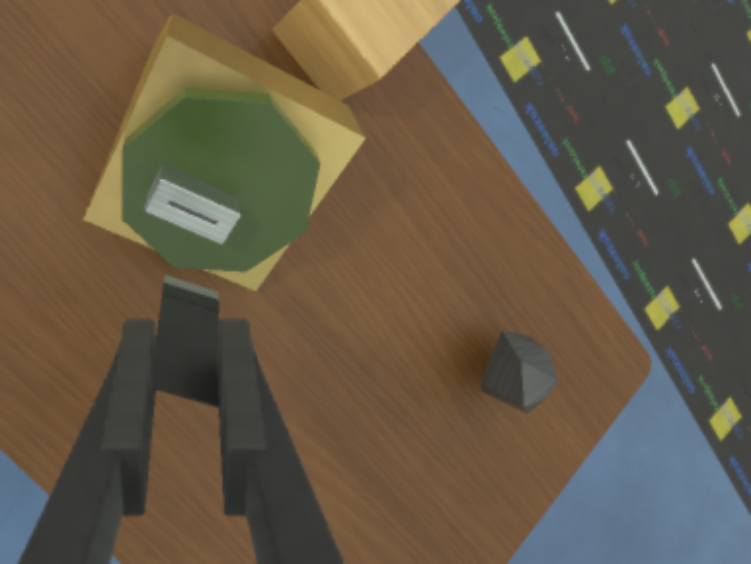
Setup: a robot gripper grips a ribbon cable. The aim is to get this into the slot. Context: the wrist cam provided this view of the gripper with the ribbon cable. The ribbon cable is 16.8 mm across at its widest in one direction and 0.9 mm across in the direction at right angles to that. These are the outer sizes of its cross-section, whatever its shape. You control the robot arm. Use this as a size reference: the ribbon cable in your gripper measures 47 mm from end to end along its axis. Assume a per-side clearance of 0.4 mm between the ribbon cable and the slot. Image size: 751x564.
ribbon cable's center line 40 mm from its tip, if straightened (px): (188, 387)
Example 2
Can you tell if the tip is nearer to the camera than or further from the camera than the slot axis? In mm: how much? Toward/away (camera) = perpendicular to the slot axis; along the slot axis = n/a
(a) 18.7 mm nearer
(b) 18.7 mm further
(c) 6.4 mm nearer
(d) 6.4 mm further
d
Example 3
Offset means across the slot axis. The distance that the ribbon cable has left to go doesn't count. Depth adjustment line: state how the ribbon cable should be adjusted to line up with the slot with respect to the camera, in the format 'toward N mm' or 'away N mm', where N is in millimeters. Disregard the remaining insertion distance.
toward 6.4 mm
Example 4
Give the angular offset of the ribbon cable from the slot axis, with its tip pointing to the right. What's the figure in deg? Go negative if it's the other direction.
+1
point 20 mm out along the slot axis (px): (191, 247)
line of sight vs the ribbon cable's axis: 33 degrees
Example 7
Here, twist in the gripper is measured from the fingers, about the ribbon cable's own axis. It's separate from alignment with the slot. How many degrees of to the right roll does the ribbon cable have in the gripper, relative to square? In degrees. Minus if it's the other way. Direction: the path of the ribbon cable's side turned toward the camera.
+20
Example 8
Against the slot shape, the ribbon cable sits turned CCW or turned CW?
CCW
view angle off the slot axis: 31 degrees
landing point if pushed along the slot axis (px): (193, 230)
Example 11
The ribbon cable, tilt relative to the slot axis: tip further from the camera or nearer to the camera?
further
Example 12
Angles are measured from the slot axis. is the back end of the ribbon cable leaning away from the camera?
no
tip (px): (191, 284)
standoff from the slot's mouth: 29.9 mm
